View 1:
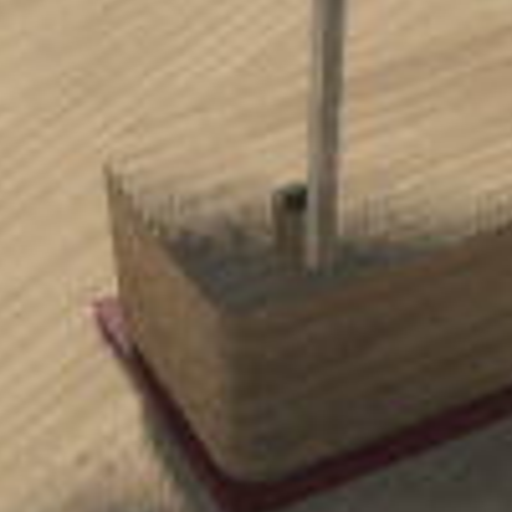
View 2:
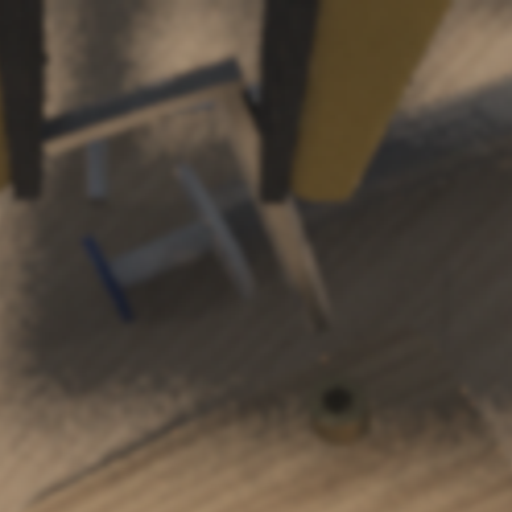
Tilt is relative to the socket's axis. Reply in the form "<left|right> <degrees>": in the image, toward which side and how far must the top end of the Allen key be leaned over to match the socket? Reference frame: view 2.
right 3
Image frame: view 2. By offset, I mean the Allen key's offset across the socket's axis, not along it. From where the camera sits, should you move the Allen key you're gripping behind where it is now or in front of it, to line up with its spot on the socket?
In front
